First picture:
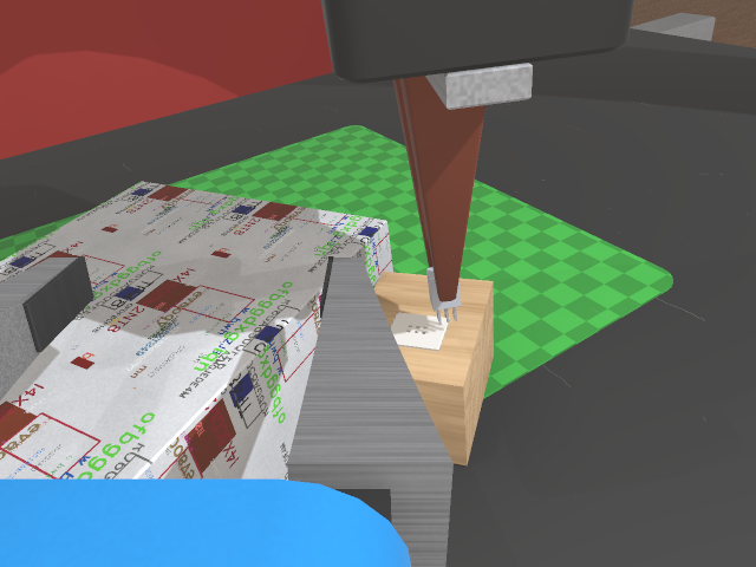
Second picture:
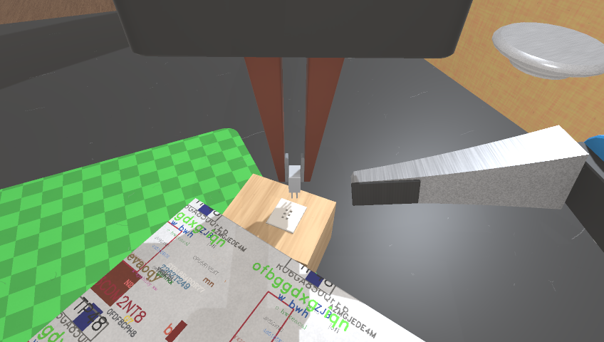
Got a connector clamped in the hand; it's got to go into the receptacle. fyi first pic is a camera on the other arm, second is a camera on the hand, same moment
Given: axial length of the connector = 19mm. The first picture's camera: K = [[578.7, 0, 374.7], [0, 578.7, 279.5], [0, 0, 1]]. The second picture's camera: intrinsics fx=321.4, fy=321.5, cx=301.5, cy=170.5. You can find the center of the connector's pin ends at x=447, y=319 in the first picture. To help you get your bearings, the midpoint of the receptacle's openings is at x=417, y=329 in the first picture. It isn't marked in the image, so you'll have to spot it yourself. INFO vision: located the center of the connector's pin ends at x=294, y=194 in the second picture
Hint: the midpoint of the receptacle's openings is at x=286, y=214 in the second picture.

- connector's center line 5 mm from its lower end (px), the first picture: x=445, y=307

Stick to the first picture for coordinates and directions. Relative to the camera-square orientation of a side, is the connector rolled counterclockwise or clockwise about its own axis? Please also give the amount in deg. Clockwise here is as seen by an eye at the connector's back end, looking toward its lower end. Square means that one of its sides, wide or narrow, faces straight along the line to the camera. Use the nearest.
8° counterclockwise

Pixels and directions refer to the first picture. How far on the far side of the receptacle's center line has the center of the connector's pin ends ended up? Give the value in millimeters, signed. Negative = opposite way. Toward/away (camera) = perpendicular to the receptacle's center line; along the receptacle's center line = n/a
-2.8

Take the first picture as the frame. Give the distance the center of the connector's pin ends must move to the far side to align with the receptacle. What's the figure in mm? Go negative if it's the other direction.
2.8

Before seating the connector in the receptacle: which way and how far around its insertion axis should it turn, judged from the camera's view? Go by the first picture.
clockwise 25°

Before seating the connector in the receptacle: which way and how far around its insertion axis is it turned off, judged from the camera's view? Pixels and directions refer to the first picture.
counterclockwise 25°
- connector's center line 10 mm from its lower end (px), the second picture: x=294, y=182
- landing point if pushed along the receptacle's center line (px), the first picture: x=448, y=332
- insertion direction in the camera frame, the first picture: [0.12, 0.82, 0.57]
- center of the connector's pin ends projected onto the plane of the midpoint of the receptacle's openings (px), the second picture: x=294, y=200
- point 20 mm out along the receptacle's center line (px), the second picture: x=286, y=190
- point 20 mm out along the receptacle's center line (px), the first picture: x=412, y=279
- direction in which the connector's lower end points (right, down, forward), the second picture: [-0.02, 0.67, 0.74]

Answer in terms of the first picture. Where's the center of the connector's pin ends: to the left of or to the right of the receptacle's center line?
right

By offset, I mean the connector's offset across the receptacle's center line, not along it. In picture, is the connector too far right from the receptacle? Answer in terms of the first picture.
Yes
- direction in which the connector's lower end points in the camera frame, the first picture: [0.15, 0.81, 0.57]
